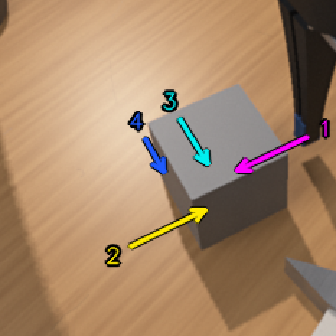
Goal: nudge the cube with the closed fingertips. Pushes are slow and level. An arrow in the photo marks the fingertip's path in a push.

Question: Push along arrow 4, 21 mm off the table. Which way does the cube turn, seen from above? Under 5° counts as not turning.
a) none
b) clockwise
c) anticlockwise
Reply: c
